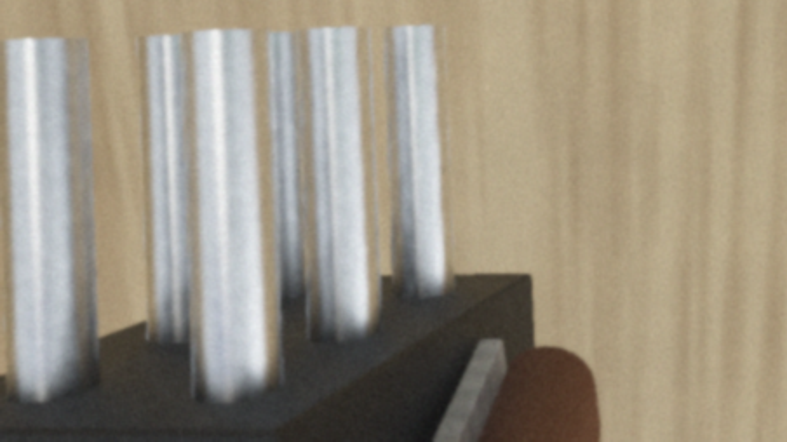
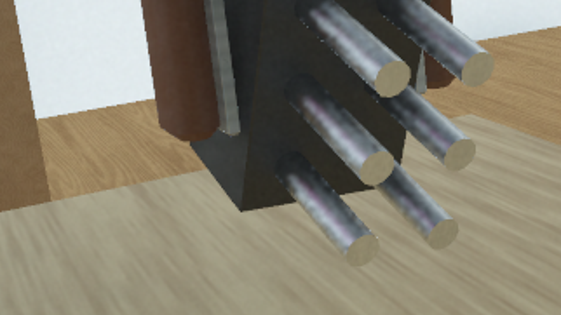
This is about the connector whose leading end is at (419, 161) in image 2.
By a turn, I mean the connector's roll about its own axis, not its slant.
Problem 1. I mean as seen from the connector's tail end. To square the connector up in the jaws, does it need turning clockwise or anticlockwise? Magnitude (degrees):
6° clockwise
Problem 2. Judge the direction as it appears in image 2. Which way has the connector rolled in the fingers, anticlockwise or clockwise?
clockwise
